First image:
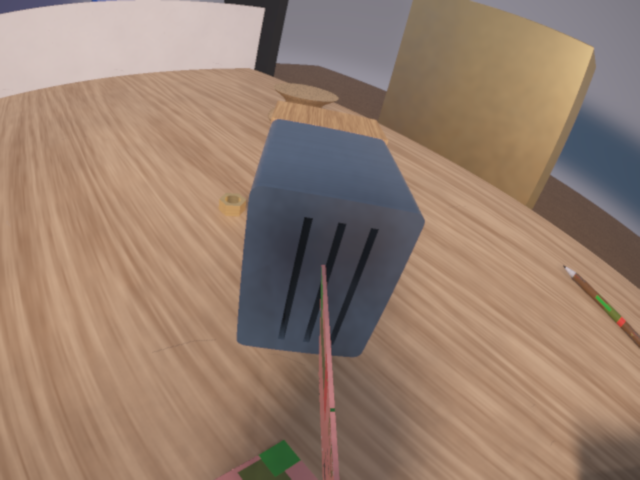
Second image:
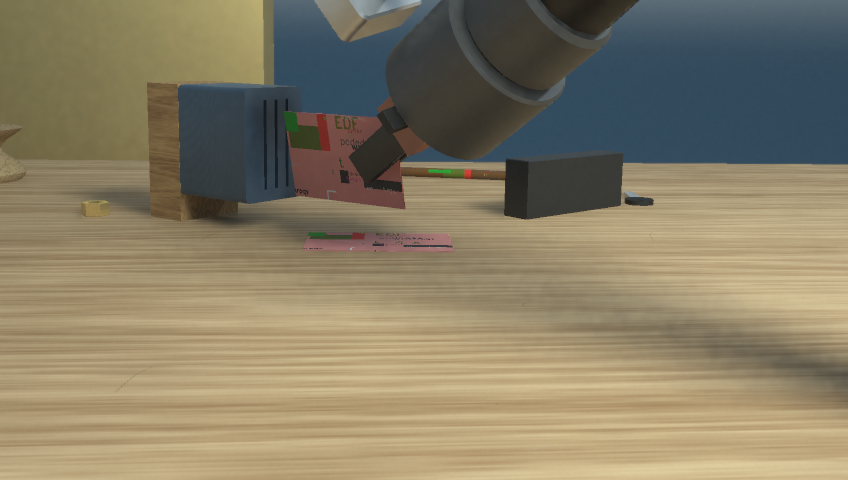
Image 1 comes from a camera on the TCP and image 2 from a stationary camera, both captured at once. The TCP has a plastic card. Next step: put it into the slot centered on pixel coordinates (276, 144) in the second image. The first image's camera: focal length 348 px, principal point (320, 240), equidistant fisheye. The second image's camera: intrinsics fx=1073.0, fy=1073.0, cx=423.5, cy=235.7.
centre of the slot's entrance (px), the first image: (321, 292)
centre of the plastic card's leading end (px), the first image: (321, 329)
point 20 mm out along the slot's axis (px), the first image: (323, 341)
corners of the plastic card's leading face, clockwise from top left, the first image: (321, 268), (324, 268), (321, 371), (318, 371)
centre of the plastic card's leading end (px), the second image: (290, 153)
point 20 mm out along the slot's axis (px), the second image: (299, 146)
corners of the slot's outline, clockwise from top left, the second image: (274, 99), (277, 99), (277, 187), (275, 188)
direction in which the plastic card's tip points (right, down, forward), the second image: [-0.81, -0.12, 0.58]
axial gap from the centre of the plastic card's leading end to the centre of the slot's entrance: 11.1 mm
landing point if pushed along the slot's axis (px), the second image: (277, 152)
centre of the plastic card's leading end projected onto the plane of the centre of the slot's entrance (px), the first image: (320, 303)

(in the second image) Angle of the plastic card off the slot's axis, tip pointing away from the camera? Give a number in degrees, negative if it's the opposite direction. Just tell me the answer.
-0.2

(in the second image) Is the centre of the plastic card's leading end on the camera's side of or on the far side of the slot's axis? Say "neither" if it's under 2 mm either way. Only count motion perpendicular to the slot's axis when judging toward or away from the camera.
neither

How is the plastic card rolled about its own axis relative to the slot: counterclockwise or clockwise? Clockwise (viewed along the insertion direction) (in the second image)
counterclockwise

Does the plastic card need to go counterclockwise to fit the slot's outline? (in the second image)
No

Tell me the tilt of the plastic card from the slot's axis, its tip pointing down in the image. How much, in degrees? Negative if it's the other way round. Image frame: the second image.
0.4

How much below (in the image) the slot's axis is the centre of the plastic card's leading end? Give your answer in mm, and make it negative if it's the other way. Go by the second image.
5.2

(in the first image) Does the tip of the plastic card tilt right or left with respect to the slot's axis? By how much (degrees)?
left, 0.3°
